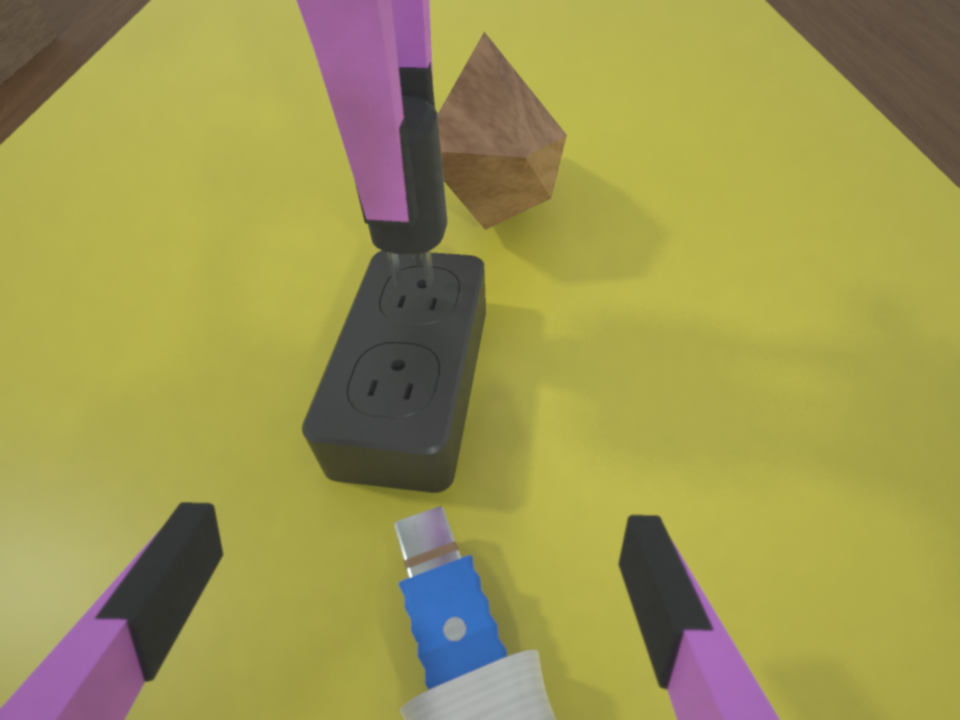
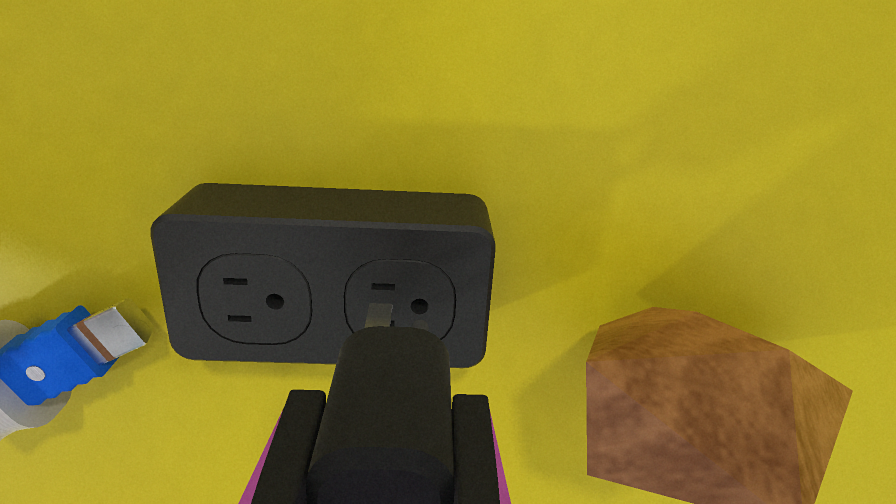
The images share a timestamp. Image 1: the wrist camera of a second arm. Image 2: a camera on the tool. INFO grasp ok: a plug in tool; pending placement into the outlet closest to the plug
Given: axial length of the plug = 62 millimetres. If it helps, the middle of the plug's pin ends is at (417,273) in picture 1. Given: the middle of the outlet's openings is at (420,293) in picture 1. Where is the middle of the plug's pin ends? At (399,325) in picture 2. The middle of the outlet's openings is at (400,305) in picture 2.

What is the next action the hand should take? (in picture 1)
It's lined up and straight, so slide it straight in.
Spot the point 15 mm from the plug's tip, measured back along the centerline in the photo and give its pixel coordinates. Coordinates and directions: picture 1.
(411,241)
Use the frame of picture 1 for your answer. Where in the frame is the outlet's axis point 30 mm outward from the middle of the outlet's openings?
(410,232)
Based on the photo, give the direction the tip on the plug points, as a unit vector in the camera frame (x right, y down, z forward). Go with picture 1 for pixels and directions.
[0.03, 0.64, 0.77]
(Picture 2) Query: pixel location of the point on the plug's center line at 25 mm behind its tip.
(393,381)
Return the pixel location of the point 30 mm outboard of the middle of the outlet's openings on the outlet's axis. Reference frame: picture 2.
(393,367)
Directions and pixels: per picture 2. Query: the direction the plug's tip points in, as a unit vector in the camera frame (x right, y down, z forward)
[-0.02, -0.41, 0.91]
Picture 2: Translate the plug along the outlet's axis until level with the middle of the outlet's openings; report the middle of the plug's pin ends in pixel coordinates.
(401,306)
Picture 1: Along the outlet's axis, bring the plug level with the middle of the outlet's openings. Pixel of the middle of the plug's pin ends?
(420,293)
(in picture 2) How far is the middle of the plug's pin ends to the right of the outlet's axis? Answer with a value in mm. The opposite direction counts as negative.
+0.3
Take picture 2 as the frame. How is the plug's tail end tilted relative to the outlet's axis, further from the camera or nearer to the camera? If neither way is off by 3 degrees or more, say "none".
none
